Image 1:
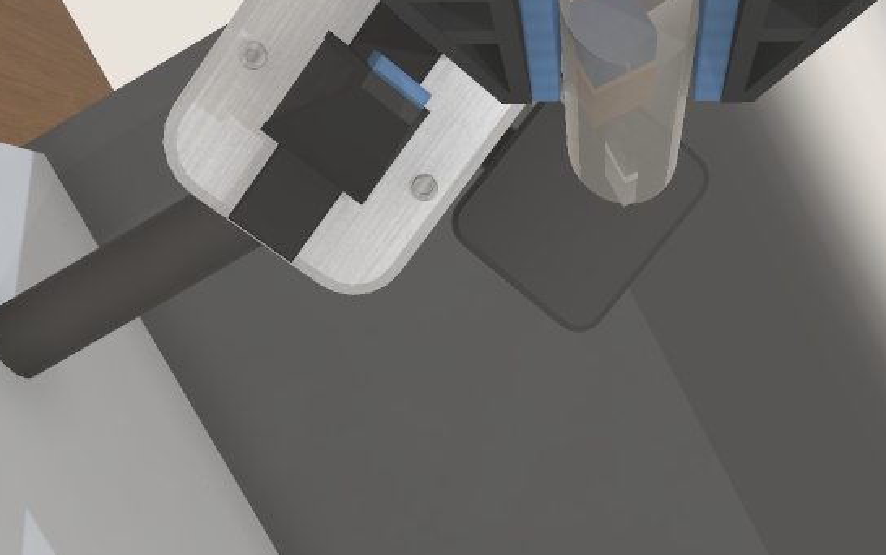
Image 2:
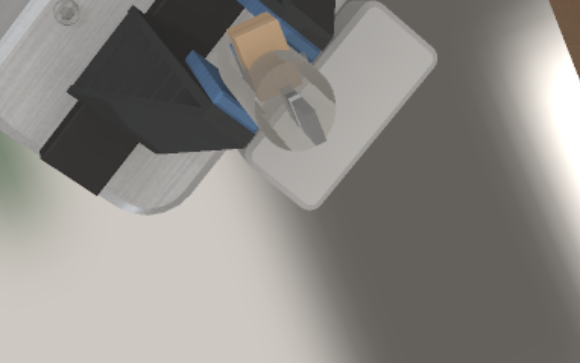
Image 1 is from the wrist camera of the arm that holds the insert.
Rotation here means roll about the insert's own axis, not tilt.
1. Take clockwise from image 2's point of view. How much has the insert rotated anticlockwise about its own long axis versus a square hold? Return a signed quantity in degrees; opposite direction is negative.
-29
